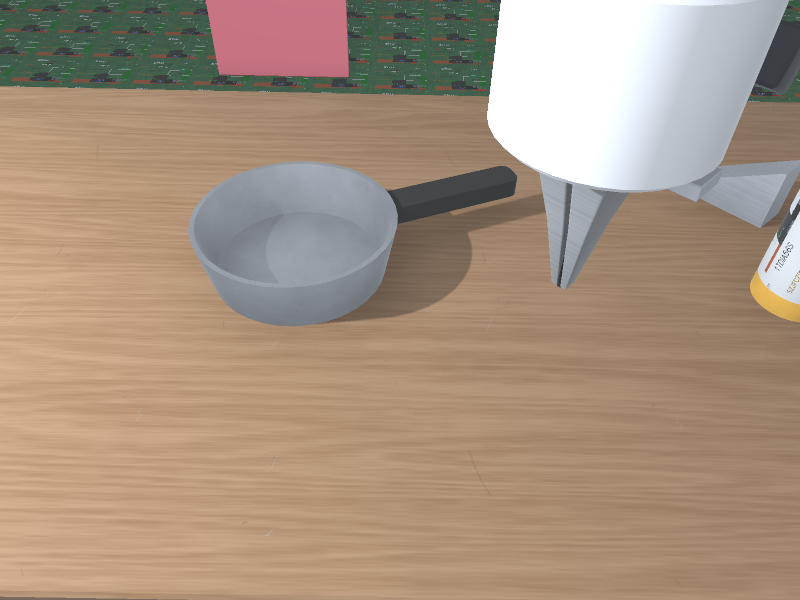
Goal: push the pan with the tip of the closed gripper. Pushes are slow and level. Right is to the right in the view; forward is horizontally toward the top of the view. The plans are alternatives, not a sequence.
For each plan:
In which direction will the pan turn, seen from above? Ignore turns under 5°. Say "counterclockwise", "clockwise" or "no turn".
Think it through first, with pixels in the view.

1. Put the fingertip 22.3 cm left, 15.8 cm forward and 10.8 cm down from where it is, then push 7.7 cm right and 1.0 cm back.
Center of mass: (308, 246)
Path: (189, 241) to (293, 251)
The line of the push goes through the center of mass.
That leaves almost no lever to turn it.
Answer: no turn

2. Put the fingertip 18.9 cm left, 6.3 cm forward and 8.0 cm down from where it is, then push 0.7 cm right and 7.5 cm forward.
Center of mass: (308, 246)
Path: (201, 307) to (236, 229)
Looking along the push, its line passes 4.5 cm left of the center of mass.
Pushing on the left turns it clockwise.
Answer: clockwise

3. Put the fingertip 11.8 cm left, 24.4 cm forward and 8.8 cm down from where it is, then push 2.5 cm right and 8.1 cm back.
Center of mass: (308, 246)
Path: (340, 157) to (367, 218)
Looking along the push, its line passes 4.4 cm left of the center of mass.
Pushing on the left turns it clockwise.
Answer: clockwise

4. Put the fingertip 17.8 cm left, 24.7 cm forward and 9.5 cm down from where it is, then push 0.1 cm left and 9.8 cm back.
Center of mass: (308, 246)
Path: (267, 161) to (245, 236)
Looking along the push, its line passes 4.4 cm right of the center of mass.
Pushing on the right turns it counterclockwise.
Answer: counterclockwise

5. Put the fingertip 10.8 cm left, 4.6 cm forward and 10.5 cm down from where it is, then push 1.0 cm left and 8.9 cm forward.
Center of mass: (308, 246)
Path: (338, 357) to (332, 261)
Looking along the push, its line passes 1.6 cm right of the center of mass.
Pushing on the right turns it counterclockwise.
Answer: counterclockwise

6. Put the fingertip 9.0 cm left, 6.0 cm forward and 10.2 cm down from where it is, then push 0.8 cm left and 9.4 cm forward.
Center of mass: (308, 246)
Path: (368, 338) to (362, 241)
Looking along the push, its line passes 3.9 cm right of the center of mass.
Pushing on the right turns it counterclockwise.
Answer: counterclockwise

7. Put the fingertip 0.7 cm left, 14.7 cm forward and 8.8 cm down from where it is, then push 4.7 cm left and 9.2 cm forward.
Center of mass: (308, 246)
Path: (491, 233) to (421, 161)
Looking along the push, its line passes 11.5 cm right of the center of mass.
Pushing on the right turns it counterclockwise.
Answer: counterclockwise

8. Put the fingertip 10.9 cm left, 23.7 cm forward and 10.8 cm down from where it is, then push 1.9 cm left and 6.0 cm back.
Center of mass: (308, 246)
Path: (352, 183) to (323, 228)
Looking along the push, its line passes 0.1 cm right of the center of mass.
That leaves almost no lever to turn it.
Answer: no turn
